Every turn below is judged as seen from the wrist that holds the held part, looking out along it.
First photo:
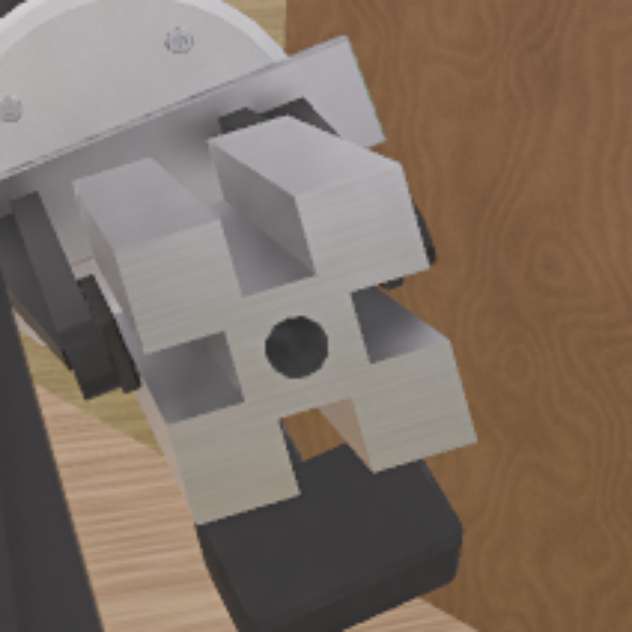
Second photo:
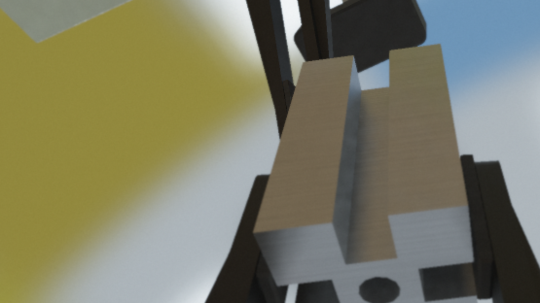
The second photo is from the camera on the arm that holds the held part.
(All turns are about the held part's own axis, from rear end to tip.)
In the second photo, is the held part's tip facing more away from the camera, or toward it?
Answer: away
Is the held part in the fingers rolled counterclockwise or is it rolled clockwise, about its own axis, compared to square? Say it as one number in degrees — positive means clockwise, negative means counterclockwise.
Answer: -5
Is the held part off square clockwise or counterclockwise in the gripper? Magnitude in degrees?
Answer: 5 deg counterclockwise
